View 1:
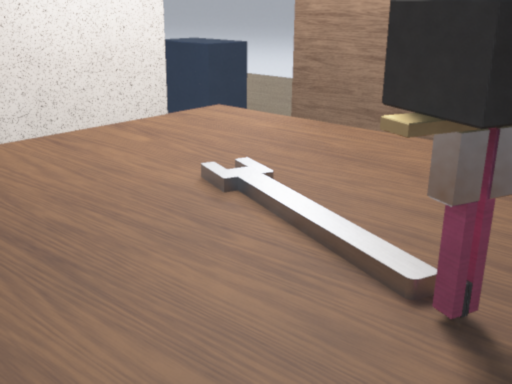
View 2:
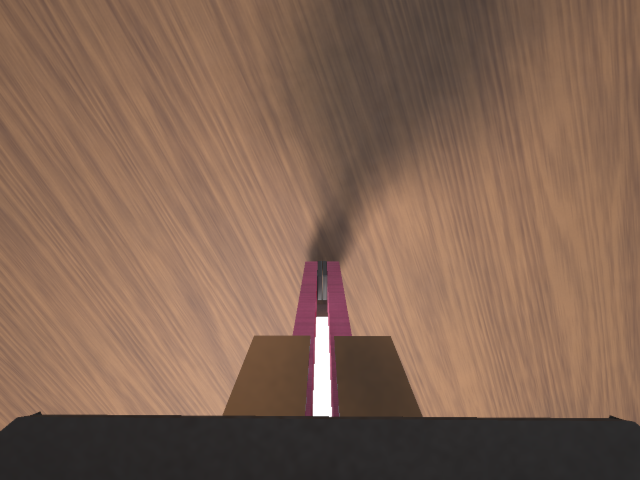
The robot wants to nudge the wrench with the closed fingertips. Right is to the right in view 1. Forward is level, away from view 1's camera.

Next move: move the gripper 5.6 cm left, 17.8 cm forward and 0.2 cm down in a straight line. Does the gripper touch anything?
Yes
